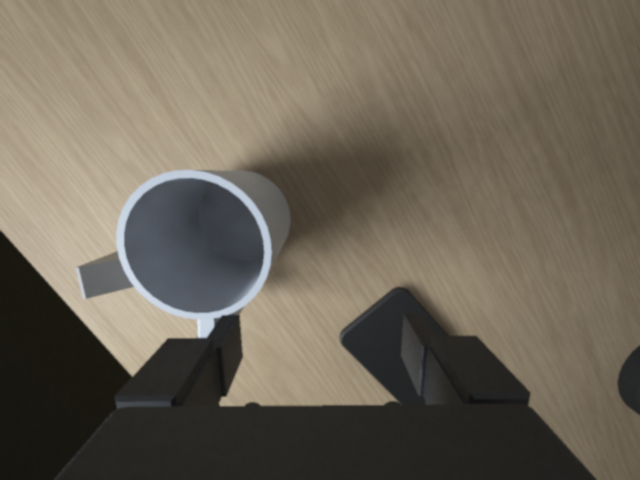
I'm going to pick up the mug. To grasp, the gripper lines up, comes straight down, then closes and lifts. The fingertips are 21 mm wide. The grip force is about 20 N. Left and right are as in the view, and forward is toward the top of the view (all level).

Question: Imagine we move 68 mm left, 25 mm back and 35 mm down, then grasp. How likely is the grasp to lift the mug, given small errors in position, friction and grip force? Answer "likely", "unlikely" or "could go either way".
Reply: could go either way
